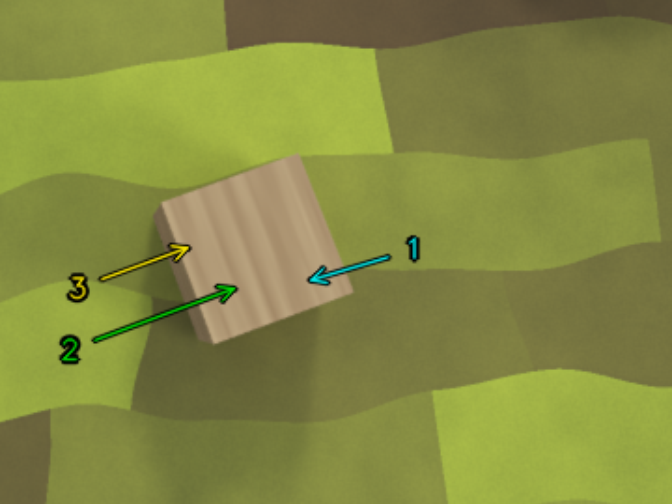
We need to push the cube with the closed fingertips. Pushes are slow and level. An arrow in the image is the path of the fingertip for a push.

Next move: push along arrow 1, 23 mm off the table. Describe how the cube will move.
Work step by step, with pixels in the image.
The push goes from (388, 257) to (311, 280).
In the image, it goes mostly left.
The center of mass is at (245, 251).
The push's line passes below the center of mass.
Pushing left, below the center of mass, turns it clockwise.
Answer: It slides, and turns clockwise by about 20° (seen from above).
